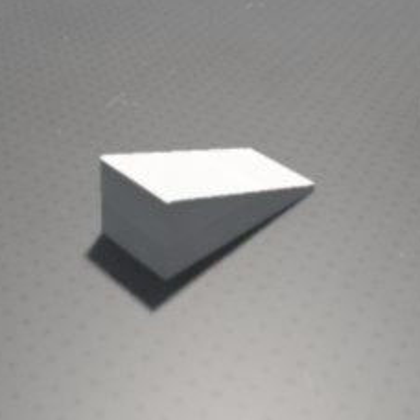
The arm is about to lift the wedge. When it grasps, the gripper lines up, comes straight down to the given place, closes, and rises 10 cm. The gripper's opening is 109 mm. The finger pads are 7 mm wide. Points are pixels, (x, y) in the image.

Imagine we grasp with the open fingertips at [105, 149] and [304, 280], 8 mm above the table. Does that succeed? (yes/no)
yes
